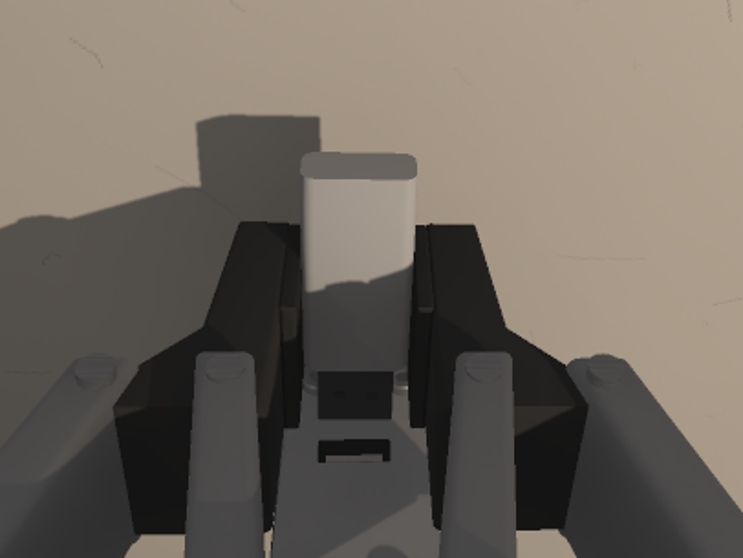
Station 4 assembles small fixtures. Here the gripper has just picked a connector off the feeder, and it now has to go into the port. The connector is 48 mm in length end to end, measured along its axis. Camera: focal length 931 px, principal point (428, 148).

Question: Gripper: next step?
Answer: It's lined up and straight, so guide it straight in.
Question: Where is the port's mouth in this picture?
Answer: (354, 450)
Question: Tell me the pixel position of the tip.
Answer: (355, 410)
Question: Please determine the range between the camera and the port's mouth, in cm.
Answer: 16.7 cm
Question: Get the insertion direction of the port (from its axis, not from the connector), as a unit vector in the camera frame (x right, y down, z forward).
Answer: [-0.05, 0.85, 0.52]
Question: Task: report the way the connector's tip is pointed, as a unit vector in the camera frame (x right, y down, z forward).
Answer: [-0.05, 0.85, 0.52]
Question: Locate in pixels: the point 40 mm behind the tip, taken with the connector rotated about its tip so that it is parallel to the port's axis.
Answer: (358, 211)
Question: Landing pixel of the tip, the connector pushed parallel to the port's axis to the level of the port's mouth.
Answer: (354, 450)
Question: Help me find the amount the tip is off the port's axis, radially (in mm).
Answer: 0.0 mm
